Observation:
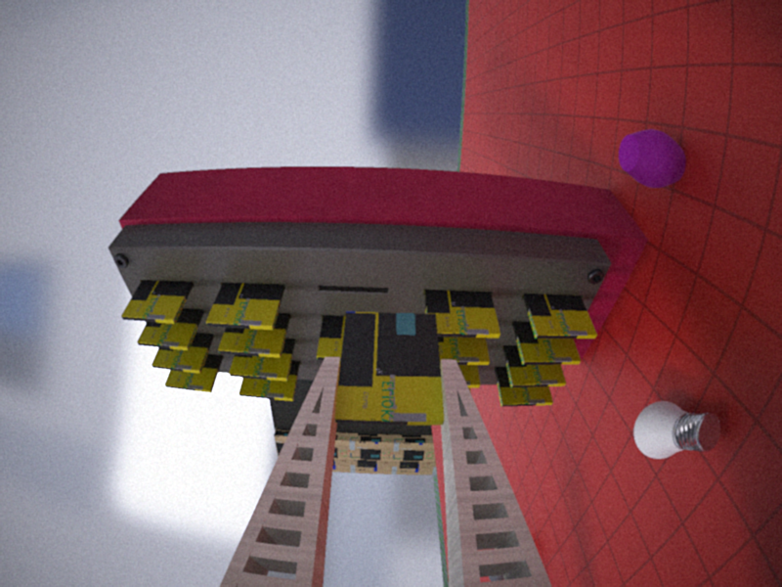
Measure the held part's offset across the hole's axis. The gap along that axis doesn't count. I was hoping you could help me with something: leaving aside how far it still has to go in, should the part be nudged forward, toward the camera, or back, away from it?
back
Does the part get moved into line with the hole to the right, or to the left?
left
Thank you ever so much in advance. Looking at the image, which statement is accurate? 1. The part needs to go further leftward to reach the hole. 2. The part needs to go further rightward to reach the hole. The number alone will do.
1
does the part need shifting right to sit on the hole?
no
